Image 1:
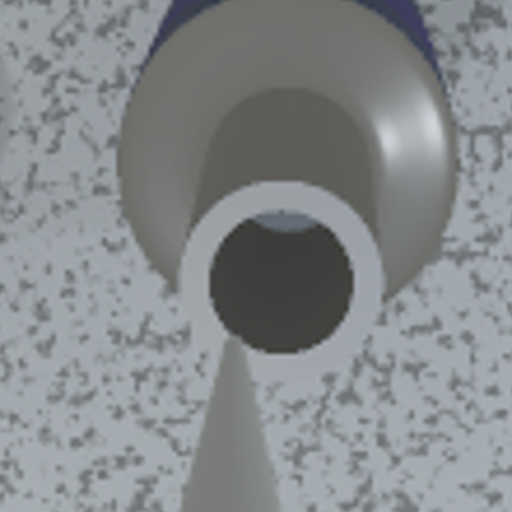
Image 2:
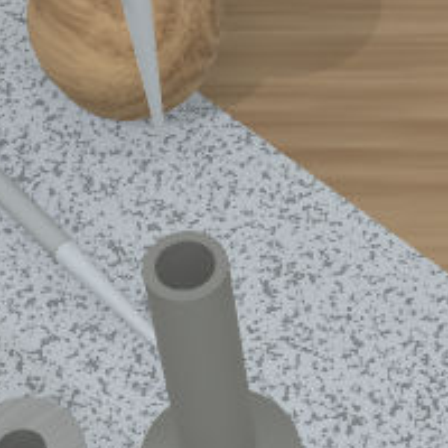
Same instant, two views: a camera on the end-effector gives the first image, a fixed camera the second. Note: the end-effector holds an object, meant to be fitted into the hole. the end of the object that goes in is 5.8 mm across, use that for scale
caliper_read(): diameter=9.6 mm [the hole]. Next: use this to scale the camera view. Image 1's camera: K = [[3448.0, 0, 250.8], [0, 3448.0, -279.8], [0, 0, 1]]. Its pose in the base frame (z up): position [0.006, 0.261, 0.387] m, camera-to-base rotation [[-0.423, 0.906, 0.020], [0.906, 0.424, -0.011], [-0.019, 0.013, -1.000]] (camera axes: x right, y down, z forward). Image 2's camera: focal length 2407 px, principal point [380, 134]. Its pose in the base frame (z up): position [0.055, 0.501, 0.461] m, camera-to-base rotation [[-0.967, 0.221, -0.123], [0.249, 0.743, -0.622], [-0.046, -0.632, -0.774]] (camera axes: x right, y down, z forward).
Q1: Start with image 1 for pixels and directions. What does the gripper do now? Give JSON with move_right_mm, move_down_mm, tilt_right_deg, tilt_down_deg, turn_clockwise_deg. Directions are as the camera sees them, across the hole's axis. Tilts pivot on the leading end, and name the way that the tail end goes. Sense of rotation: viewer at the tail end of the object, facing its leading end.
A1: {"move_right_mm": 2.4, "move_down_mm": 1.3, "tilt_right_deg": -1, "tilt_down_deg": 0, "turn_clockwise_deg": 0}
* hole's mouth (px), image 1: [281, 282]
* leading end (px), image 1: [234, 345]
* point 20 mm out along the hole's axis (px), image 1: [278, 341]
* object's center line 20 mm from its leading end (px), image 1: [232, 423]
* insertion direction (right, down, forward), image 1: [0.02, -0.01, 1.00]
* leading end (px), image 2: [161, 138]
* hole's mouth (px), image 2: [185, 265]
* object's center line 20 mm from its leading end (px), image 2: [145, 50]
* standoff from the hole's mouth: 28.1 mm
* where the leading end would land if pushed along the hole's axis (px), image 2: [182, 251]
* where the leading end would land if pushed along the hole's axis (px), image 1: [244, 263]
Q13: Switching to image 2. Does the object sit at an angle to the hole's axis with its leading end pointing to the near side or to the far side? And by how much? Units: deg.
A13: far side, 1°
